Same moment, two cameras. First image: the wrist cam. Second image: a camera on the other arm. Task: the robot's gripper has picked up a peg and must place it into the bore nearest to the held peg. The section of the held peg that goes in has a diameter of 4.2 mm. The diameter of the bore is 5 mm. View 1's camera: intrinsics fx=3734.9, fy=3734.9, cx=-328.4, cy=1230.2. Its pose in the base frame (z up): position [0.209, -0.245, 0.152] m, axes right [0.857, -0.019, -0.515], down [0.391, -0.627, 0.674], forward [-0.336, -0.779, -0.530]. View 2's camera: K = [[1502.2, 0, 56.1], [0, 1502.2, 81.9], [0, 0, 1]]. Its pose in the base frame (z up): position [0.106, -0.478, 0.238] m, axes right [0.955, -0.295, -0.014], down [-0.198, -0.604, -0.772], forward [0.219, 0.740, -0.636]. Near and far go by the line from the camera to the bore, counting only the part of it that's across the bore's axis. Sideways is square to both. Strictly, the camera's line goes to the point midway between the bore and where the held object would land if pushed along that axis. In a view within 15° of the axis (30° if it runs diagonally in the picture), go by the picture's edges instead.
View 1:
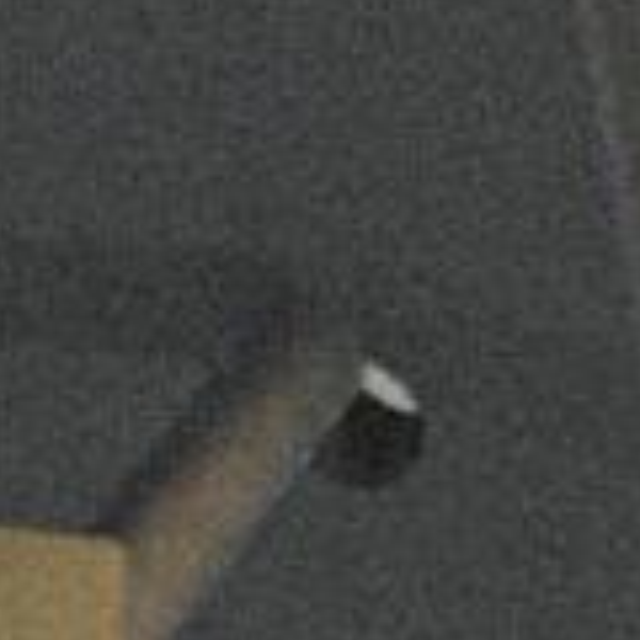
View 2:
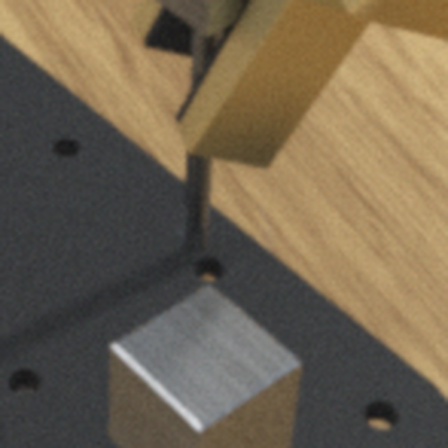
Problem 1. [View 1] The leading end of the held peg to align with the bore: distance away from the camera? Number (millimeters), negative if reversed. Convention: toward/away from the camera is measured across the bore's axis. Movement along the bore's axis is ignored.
3.0
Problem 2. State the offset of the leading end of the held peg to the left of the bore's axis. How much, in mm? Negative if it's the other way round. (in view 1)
2.6
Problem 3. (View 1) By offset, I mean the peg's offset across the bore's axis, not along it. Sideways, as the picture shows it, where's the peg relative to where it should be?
Too far left
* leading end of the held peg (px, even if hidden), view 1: [310, 342]
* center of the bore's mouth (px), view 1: [351, 424]
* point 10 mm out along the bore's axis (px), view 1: [216, 605]
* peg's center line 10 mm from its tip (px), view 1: [168, 525]
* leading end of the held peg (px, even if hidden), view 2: [194, 247]
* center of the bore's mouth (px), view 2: [209, 268]
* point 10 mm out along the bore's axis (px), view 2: [212, 224]
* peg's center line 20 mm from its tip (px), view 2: [199, 157]
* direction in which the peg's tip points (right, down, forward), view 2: [0.01, 0.77, 0.64]
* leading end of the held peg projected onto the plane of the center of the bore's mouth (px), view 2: [193, 254]
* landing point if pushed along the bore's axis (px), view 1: [330, 317]
